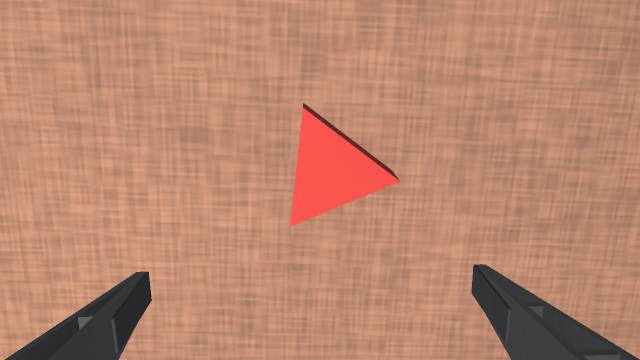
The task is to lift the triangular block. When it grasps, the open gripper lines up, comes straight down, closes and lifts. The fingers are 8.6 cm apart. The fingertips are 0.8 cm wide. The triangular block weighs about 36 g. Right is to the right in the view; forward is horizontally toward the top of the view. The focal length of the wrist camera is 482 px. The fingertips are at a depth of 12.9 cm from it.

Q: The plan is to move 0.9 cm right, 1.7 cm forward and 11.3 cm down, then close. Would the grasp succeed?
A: No.

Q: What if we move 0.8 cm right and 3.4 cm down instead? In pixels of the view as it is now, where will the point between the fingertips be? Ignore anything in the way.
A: (336, 235)

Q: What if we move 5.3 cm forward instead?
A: (311, 81)
